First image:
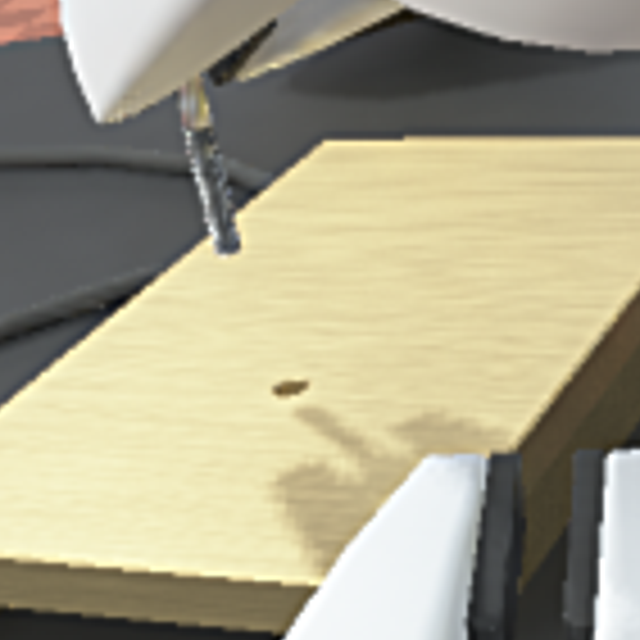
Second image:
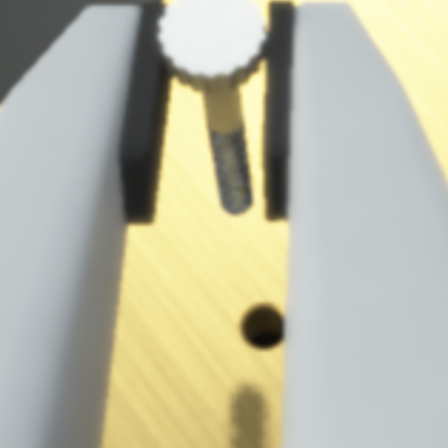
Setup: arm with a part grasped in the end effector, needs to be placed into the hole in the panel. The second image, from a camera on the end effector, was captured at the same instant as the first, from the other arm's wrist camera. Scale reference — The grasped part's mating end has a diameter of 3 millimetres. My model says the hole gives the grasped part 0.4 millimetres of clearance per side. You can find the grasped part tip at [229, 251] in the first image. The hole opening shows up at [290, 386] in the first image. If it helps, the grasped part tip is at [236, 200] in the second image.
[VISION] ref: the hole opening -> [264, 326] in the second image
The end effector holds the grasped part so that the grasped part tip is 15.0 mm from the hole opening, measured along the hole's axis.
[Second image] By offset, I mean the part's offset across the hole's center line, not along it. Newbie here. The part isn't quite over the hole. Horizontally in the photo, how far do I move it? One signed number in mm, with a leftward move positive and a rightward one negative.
-0.9 mm
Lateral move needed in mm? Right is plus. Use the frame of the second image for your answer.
0.9 mm
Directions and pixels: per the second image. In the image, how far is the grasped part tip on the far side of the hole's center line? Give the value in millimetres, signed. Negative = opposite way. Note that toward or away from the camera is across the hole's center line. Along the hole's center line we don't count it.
+4.8
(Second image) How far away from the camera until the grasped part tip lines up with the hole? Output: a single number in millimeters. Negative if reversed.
-4.8
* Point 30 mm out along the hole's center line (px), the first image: [227, 122]
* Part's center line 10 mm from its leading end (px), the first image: [207, 162]
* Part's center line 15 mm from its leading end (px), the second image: [223, 110]
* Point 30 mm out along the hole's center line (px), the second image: [244, 167]
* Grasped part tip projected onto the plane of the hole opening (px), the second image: [246, 275]
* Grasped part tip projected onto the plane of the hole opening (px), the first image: [260, 378]
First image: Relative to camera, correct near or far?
Near
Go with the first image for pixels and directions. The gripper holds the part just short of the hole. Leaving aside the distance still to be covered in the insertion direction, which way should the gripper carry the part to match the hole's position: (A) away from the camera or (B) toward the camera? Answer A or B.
B
